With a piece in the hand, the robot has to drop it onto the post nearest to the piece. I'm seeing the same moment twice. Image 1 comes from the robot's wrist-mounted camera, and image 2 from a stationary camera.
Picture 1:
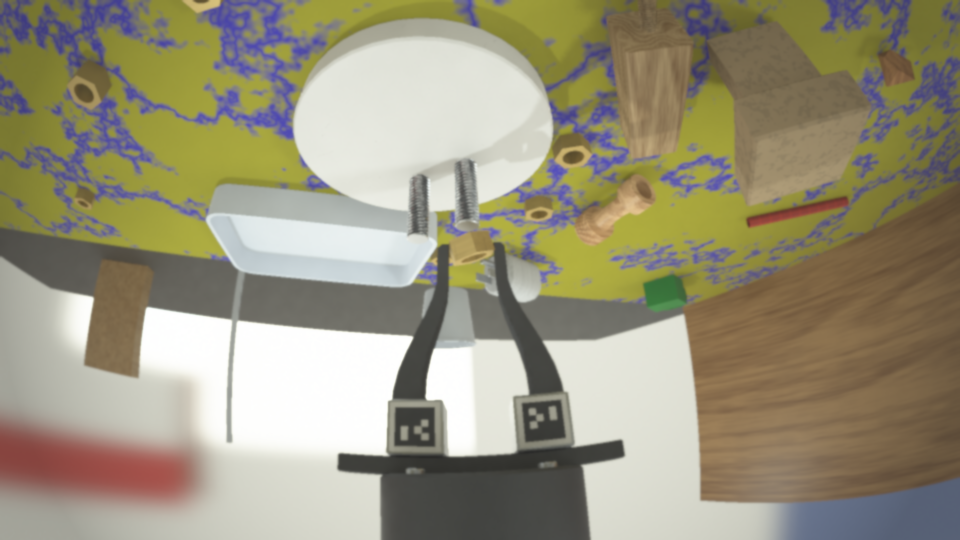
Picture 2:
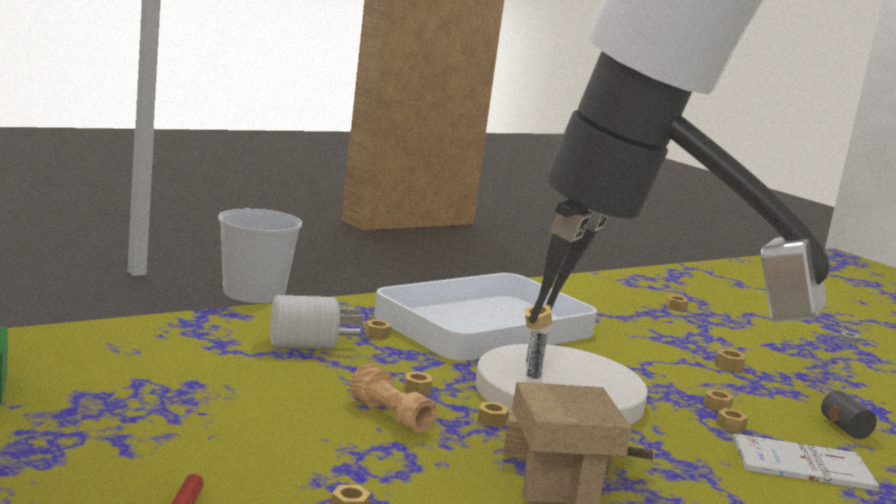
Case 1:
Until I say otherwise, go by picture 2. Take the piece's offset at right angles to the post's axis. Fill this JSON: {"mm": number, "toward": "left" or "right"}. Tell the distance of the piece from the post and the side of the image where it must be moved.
{"mm": 1.7, "toward": "right"}
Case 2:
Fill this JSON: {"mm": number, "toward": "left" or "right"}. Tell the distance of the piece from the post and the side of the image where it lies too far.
{"mm": 1.7, "toward": "left"}
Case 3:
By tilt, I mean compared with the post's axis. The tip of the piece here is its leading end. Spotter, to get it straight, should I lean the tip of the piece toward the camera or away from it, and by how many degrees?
Toward the camera, 10.9°
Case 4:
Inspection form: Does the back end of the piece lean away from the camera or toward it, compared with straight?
The back end leans 10.9° toward the camera.
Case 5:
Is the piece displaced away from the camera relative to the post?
Yes
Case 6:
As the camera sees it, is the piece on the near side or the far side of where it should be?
the far side
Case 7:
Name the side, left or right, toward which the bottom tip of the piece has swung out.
right
